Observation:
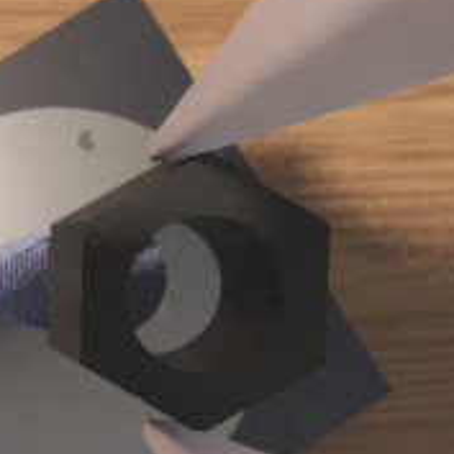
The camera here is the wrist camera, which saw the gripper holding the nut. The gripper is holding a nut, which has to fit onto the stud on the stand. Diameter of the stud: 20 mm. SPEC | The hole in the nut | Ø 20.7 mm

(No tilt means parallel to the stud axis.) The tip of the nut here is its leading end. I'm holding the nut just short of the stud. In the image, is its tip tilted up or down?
Up
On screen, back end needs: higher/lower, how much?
Higher, 4°
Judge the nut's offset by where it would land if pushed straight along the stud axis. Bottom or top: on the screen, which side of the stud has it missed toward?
bottom
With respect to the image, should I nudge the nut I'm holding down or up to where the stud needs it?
up
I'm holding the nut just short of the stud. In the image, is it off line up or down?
down
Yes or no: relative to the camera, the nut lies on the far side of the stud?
Yes
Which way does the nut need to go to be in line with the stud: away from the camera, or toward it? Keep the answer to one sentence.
It needs to go toward the camera.
